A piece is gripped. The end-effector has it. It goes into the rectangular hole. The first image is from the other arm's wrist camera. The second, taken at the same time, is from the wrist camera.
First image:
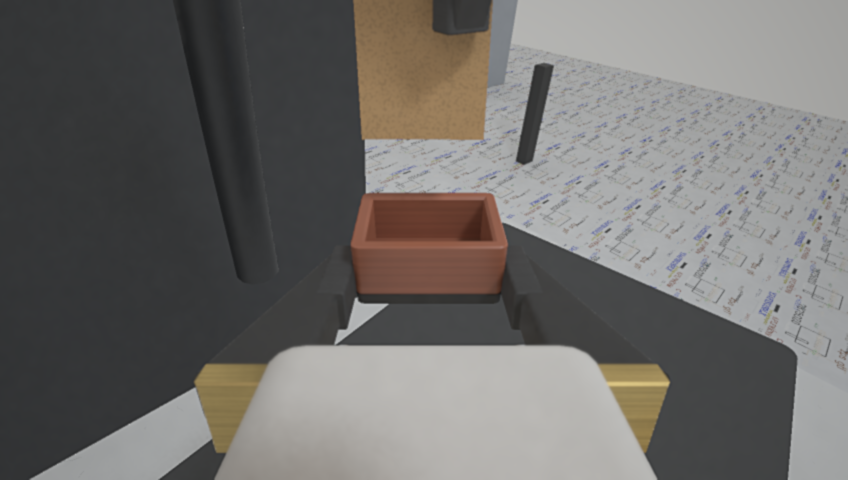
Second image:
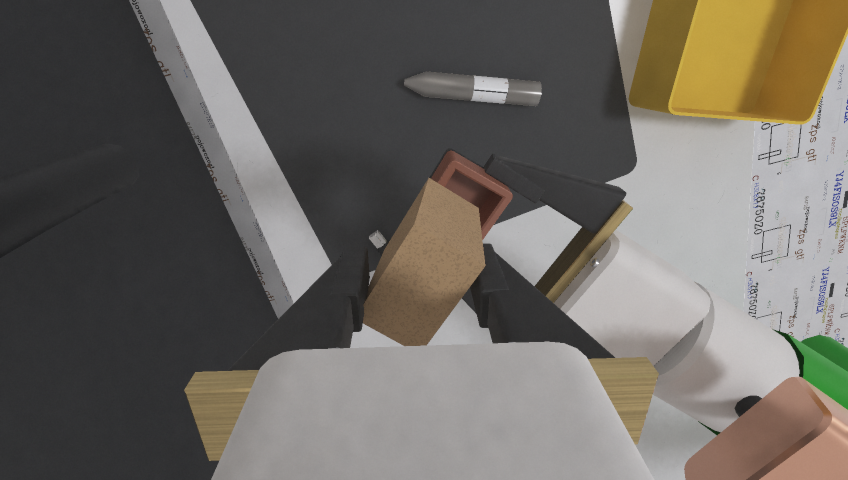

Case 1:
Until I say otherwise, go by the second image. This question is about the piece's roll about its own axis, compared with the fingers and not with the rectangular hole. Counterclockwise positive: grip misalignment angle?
-32°
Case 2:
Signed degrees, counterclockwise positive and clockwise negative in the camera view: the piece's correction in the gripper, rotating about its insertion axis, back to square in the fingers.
32°
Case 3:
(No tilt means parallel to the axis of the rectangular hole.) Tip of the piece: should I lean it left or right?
Left.
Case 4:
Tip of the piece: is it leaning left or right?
Right.
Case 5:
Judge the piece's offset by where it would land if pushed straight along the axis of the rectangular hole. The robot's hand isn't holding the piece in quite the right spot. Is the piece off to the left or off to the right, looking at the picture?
It's off to the left.
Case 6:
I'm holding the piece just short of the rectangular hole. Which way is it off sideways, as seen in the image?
Left.
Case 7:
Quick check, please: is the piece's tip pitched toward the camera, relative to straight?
No
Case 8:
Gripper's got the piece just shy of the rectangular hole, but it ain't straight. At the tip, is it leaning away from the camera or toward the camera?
Away
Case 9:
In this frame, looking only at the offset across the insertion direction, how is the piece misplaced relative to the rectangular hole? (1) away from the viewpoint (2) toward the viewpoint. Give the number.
2
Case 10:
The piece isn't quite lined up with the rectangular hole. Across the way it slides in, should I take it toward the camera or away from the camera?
away
